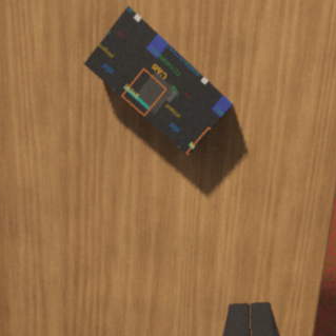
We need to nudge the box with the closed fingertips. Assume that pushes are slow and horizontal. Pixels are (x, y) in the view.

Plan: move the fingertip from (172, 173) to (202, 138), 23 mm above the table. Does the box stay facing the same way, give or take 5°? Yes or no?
No
